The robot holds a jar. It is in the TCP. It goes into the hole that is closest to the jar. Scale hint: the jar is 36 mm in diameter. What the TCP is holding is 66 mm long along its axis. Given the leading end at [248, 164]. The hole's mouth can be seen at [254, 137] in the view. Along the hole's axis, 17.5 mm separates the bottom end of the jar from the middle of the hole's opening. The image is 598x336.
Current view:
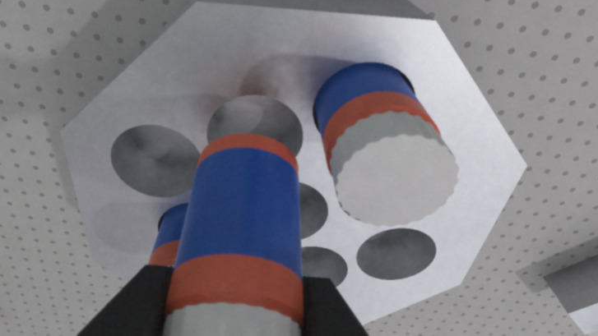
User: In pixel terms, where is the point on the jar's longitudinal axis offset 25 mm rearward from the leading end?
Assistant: [242, 225]
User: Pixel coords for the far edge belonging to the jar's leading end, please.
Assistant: [246, 190]
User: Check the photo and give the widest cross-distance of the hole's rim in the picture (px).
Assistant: 96
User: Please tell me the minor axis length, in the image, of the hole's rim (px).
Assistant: 80
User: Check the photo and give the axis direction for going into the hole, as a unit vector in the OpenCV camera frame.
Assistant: [0.02, -0.51, 0.86]
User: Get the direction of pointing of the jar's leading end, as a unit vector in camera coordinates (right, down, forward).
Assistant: [0.04, -0.67, 0.74]
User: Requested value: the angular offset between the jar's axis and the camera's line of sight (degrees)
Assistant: 50.2
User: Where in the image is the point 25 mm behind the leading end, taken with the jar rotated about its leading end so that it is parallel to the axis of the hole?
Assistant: [244, 215]
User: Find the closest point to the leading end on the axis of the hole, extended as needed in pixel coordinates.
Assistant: [253, 164]
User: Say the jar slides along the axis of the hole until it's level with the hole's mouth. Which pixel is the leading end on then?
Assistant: [251, 137]
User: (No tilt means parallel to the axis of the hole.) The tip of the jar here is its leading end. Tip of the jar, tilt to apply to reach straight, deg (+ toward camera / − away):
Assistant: -11.6°
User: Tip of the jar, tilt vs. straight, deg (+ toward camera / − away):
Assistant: 11.6°
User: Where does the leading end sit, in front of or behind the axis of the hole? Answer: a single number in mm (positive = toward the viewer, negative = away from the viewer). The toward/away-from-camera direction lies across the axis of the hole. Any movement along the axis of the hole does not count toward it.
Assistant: 0.1
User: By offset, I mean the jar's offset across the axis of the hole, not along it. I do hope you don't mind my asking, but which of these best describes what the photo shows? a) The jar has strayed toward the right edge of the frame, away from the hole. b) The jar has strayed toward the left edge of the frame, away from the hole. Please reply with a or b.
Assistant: b
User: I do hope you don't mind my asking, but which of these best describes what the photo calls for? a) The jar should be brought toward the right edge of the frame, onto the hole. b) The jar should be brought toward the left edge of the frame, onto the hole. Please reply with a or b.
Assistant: a
